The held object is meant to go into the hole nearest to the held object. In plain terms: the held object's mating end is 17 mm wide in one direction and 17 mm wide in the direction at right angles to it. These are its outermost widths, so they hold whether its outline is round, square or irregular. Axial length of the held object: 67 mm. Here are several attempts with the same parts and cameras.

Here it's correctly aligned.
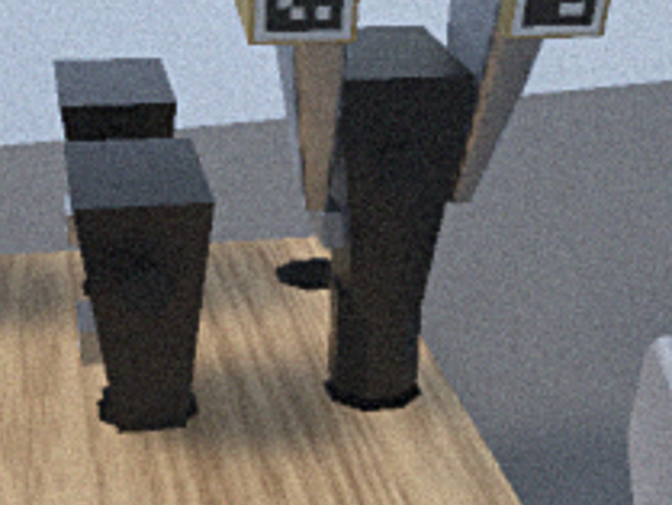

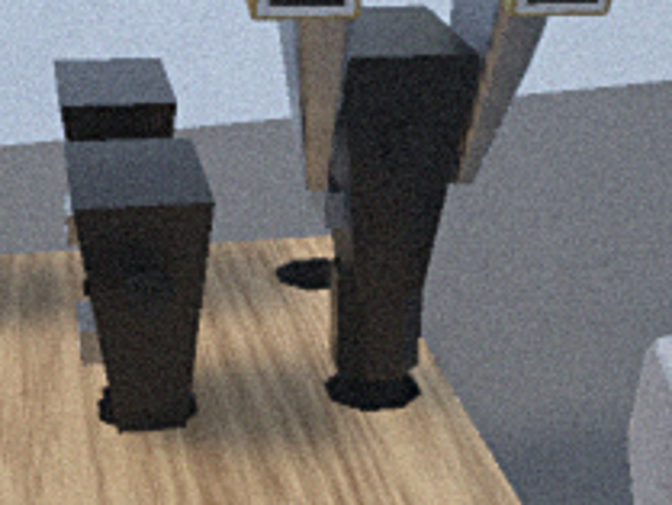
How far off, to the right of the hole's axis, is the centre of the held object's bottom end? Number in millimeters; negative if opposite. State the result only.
0.0

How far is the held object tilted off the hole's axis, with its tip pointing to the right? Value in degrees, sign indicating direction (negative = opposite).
0

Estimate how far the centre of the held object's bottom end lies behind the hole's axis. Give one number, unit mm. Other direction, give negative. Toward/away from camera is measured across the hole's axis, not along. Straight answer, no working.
0.3

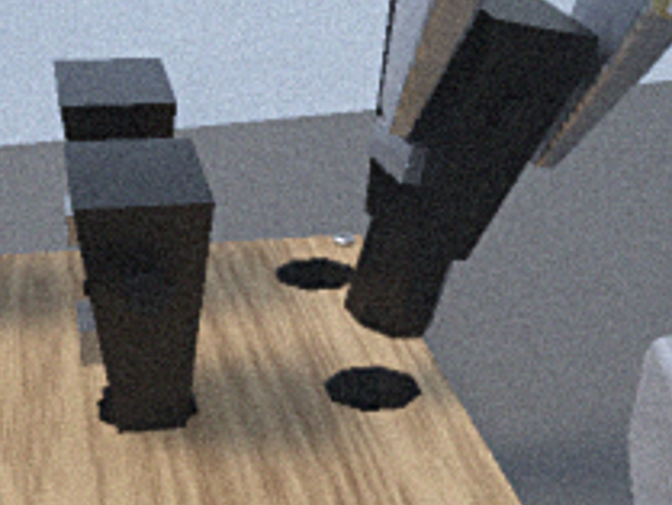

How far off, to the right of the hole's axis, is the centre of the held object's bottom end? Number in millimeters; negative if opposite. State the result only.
2.3

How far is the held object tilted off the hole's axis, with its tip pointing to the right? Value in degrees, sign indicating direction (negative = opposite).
-15

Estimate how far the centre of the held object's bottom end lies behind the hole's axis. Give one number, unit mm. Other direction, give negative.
1.2

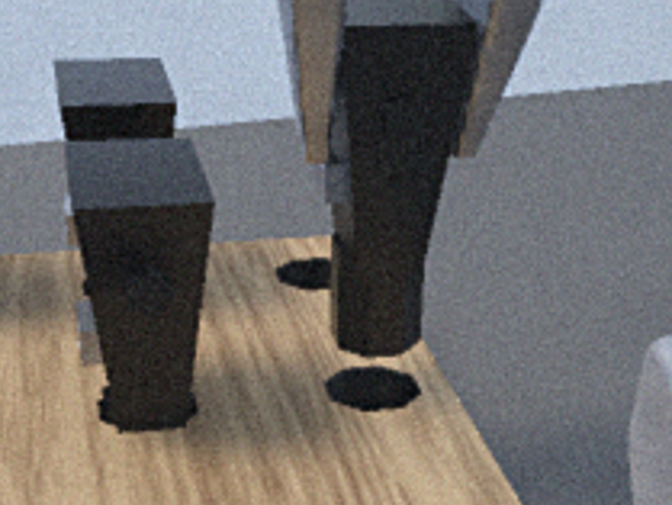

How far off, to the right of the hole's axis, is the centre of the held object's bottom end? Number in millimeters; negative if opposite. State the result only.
0.1

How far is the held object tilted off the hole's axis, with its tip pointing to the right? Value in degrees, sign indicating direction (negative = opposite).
0

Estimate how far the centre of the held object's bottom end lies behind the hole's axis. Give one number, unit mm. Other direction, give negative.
0.0
